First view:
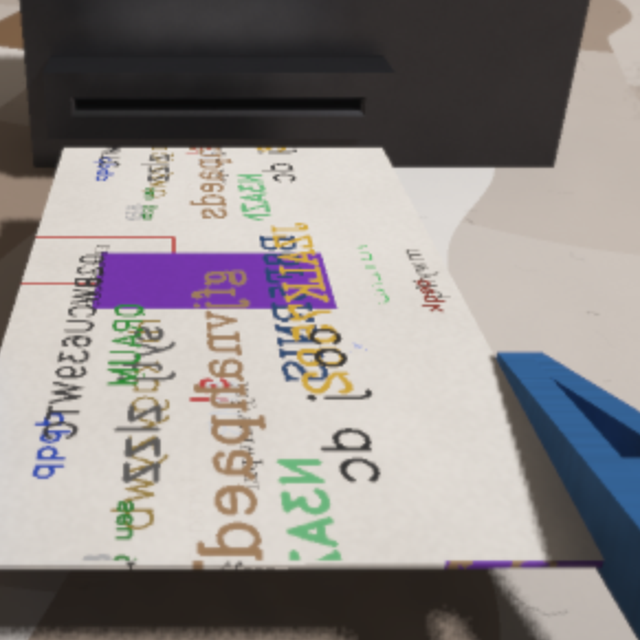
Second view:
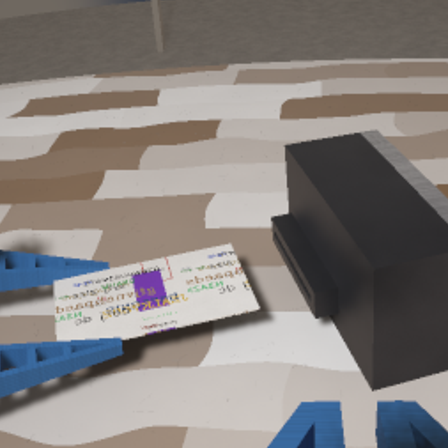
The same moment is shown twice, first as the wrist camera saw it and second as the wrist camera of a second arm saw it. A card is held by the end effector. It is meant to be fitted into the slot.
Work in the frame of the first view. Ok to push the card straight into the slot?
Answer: Yes. It's lined up and straight, so guide it straight in.

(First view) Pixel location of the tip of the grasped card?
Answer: (222, 150)

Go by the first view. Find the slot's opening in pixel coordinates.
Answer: (218, 106)

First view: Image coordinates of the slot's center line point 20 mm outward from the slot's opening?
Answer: (222, 146)

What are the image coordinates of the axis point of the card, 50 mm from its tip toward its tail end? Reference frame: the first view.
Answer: (241, 315)

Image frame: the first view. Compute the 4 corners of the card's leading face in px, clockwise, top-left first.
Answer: (72, 147), (373, 147), (373, 152), (72, 152)

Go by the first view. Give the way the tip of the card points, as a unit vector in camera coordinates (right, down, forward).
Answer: [0.00, -0.45, 0.89]

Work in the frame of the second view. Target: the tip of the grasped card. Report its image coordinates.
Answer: (244, 274)

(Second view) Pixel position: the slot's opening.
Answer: (291, 264)

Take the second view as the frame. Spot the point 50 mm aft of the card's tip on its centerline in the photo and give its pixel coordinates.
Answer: (134, 298)

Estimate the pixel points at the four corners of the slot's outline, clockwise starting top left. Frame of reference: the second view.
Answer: (274, 232), (310, 296), (310, 300), (275, 236)

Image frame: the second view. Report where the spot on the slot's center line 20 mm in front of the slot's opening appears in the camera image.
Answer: (248, 273)

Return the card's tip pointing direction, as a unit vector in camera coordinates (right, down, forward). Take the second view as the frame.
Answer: [0.95, -0.21, 0.22]

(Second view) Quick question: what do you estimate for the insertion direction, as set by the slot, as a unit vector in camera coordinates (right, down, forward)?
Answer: [0.95, -0.21, 0.22]

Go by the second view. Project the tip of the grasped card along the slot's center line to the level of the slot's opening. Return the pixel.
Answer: (291, 264)

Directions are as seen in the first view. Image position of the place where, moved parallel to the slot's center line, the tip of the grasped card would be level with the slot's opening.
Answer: (218, 105)

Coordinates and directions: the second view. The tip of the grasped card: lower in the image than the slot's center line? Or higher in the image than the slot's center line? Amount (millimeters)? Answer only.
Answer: Higher, 0.1 mm
